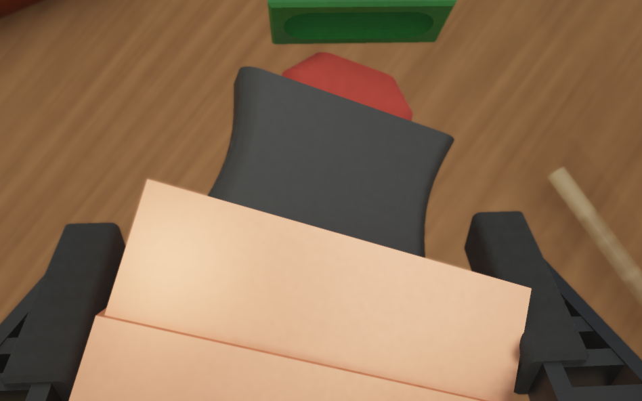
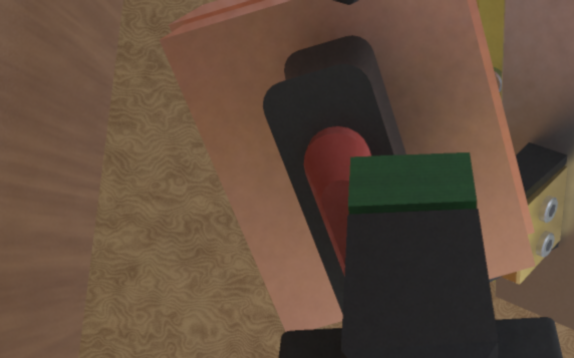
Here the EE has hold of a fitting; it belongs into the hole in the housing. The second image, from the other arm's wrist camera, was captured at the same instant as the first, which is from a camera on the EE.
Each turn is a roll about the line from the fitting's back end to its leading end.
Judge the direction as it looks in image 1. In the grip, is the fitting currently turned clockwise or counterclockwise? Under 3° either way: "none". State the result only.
clockwise
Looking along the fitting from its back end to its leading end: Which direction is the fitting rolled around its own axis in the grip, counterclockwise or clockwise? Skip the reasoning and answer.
clockwise
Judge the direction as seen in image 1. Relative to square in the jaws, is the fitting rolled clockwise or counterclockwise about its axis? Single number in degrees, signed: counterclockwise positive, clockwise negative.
-14
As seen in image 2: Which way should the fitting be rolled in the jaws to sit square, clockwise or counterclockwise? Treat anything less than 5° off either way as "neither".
clockwise
